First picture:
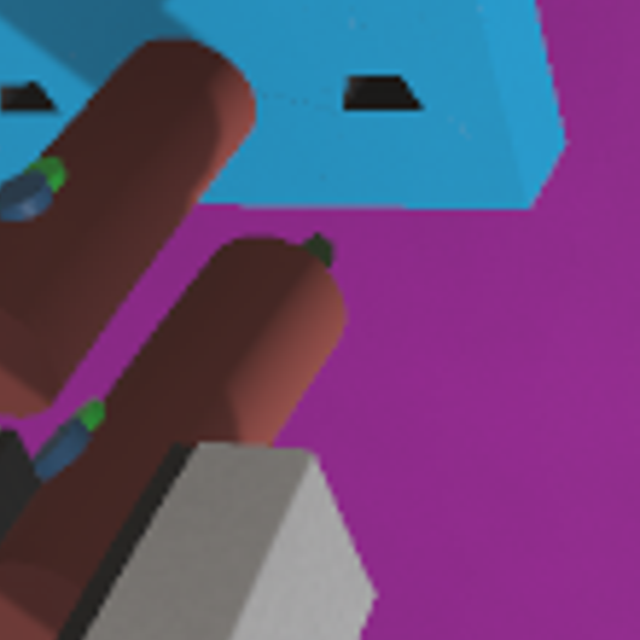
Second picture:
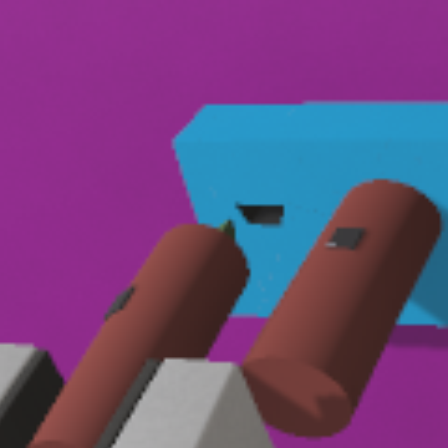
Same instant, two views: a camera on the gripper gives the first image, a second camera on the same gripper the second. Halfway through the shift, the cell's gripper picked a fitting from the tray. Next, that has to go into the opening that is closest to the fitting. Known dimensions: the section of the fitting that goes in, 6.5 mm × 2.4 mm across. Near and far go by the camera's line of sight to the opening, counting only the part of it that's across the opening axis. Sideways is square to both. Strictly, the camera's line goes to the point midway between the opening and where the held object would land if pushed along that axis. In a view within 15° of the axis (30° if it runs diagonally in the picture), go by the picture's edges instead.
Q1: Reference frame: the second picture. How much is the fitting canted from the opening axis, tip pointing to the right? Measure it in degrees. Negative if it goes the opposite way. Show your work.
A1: Tip at (225, 228)
30 mm back along its center line: (113, 414)
If it were straight, that would be at (103, 406)
The difference has a component of 12.4 px to the right
At about 9.92 px/mm, that's 12.4 / 9.92 = 1.2 mm
Its back end leans asin(1.2 / 30) = 2° that way, so its tip points to the left
So: -2
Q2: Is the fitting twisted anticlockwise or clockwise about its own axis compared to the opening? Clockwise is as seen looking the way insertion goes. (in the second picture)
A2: anticlockwise
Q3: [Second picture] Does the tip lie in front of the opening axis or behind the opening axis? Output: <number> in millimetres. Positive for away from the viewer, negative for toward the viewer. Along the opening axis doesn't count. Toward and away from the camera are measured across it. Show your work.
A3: The second picture: tip at (225, 228), opening at (262, 214)
The first picture: tip at (313, 245), opening at (378, 93)
Let g be the gap along the axis, d the offset away from the second picture's camera, and s the offset to the right in the second picture
s ≈ -2.7 mm
In the second picture it looks 4.0 mm out along the axis: 0.7 g + 0.71 d + 0.01 s = 4.0
In the first picture it looks 12.1 mm out along the axis: 0.67 g - 0.74 d = 12.1
Solving: g = 11.6 mm, d = -5.8 mm
So: -5.8
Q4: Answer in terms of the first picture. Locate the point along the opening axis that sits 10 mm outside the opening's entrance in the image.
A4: (324, 167)
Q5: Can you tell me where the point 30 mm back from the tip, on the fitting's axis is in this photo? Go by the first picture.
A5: (118, 526)
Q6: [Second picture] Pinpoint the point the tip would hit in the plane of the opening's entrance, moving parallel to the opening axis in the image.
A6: (265, 175)
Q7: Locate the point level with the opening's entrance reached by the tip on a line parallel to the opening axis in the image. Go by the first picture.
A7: (373, 157)
